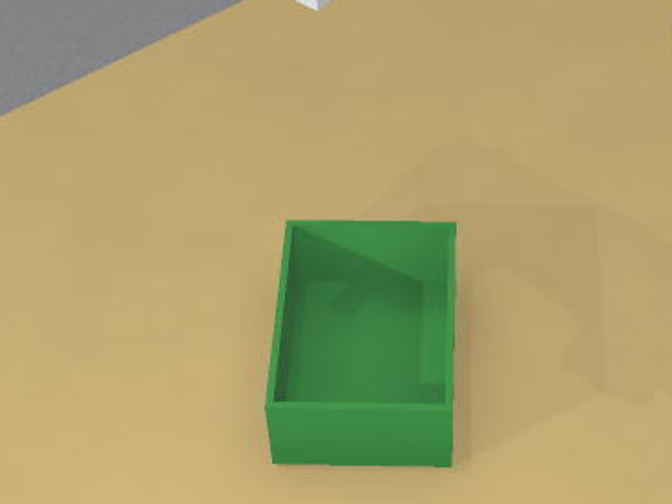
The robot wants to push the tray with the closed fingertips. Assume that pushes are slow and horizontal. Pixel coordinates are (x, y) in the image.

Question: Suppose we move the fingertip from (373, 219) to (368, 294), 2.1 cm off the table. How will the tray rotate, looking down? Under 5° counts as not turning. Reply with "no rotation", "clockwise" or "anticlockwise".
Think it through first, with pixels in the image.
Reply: In the image, it goes mostly down.
The center of mass is at (367, 347).
The push's line passes through the center of mass.
Pushing down, through the center of mass, slides it with almost no turn.
Answer: no rotation
